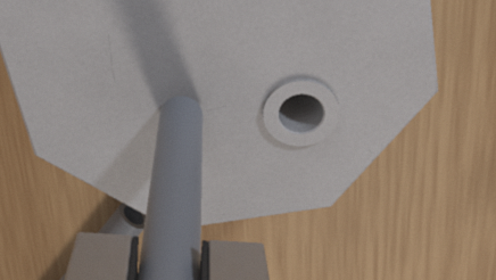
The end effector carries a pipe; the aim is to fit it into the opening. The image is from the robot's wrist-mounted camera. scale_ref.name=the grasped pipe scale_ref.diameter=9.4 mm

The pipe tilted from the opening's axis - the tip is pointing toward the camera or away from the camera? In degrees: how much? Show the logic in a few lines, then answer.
If it were straight, the pipe would be seen about 32° from end-on
It's seen about 25° from end-on
Its rear end leans 32 - 25 = 7° toward the camera, so its tip points away from the camera
Answer: away, 7°
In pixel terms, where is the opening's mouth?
(301, 114)
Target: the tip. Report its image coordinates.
(181, 116)
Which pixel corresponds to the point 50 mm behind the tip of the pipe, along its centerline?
(171, 250)
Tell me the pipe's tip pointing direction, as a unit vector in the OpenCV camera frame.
[0.04, -0.29, 0.96]
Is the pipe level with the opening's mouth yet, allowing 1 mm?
yes
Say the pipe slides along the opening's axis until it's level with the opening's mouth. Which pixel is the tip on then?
(181, 114)
